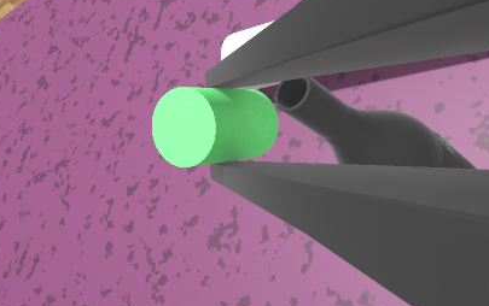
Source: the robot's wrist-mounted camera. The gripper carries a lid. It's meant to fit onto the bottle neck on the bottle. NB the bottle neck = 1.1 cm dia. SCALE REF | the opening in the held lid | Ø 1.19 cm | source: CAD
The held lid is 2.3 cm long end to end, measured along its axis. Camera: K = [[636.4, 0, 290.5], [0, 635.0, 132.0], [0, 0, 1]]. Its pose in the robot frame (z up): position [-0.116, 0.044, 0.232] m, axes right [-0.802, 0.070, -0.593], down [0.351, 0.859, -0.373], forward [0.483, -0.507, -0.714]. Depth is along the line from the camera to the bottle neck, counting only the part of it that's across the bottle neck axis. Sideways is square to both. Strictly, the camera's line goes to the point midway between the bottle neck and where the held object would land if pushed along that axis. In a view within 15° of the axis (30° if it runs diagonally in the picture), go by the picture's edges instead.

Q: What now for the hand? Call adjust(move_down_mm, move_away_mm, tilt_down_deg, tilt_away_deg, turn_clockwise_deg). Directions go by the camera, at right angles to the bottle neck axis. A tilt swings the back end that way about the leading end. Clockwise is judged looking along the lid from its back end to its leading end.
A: adjust(-11.8, 8.9, -17, 21, 0)
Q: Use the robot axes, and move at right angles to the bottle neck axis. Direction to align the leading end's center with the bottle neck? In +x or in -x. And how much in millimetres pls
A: 2.7 mm -x
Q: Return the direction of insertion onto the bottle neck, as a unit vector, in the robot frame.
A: [0.00, 0.00, -1.00]
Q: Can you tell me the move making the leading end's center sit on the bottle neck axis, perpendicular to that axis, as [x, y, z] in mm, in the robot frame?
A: [-2.7, -14.5, 0.0]
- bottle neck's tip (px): (292, 91)
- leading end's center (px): (249, 123)
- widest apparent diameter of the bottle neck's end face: 45 px
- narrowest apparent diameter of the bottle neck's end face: 31 px
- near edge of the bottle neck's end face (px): (305, 99)
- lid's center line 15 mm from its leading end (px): (208, 125)
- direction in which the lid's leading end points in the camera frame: [0.49, -0.04, 0.87]
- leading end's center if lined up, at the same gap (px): (256, 65)
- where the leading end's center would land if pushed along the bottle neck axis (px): (287, 146)
